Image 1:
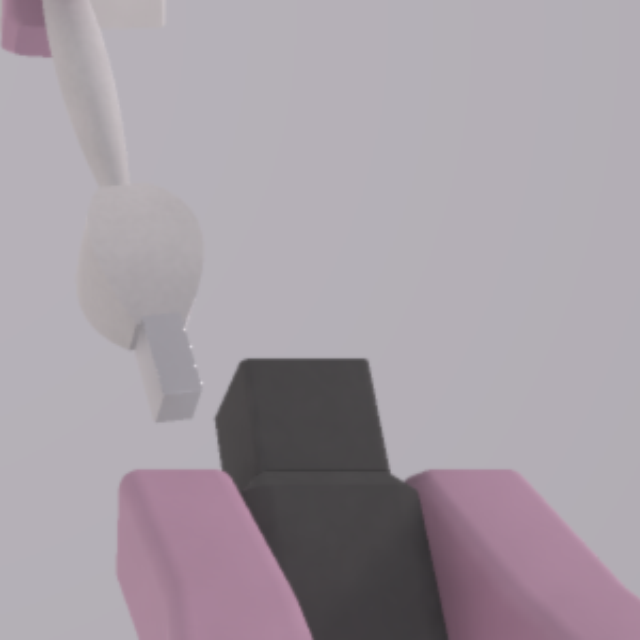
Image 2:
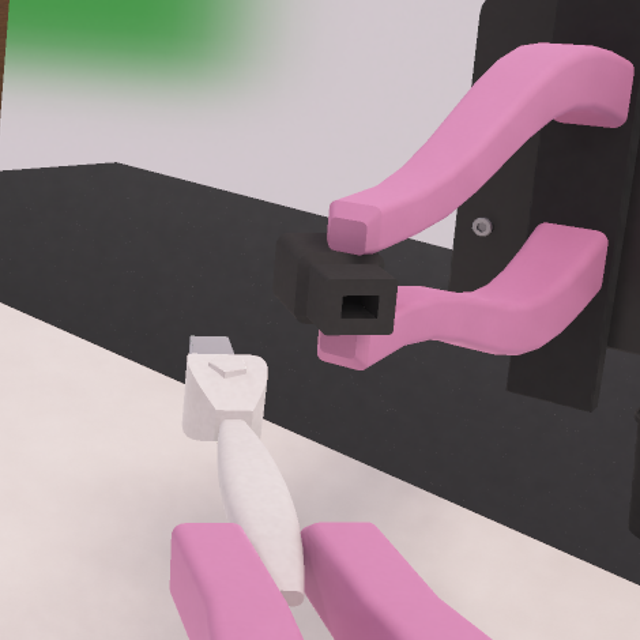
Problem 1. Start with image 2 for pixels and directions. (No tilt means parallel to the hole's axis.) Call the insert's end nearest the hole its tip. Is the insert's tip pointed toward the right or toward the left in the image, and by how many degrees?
Toward the right, 4°
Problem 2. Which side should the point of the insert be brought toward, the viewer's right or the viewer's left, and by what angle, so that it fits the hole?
The viewer's left, 4°
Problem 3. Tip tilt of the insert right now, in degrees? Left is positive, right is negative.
-4°
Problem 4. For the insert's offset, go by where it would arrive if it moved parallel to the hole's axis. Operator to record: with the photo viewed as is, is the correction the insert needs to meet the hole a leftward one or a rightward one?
Rightward
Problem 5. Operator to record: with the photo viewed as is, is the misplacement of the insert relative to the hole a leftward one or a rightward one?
Leftward
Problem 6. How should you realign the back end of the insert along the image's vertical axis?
Tilt it up
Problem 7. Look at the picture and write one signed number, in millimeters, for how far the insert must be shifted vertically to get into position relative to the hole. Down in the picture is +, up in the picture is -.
-2.6 mm
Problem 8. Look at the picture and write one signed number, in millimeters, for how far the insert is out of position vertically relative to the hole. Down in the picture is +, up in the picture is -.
+2.6 mm
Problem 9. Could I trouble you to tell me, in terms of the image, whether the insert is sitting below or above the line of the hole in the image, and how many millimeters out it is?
Below, 2.6 mm
